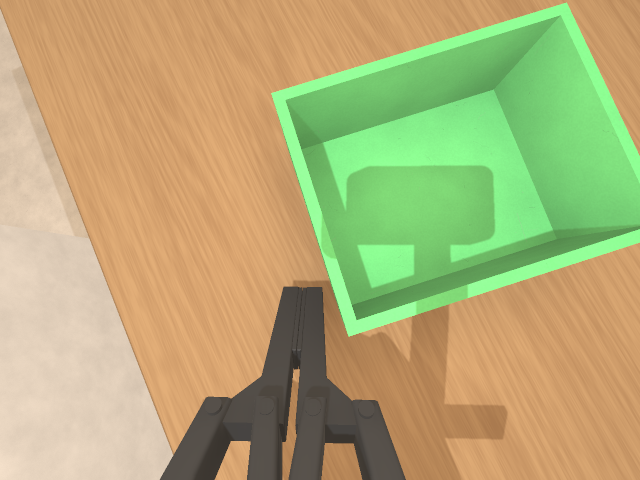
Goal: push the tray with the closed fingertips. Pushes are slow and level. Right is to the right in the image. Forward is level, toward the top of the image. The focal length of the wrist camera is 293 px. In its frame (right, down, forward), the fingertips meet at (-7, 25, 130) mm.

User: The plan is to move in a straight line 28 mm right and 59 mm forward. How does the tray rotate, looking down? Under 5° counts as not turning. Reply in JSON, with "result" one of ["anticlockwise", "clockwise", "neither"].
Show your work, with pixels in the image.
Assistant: The push goes from (303, 296) to (363, 168).
In the image, it goes mostly up.
The center of mass is at (434, 184). Projected to the push's height, it's at (427, 190).
The push's line passes left of the center of mass.
Pushing up, left of the center of mass, turns it clockwise.
Answer: {"result": "clockwise"}
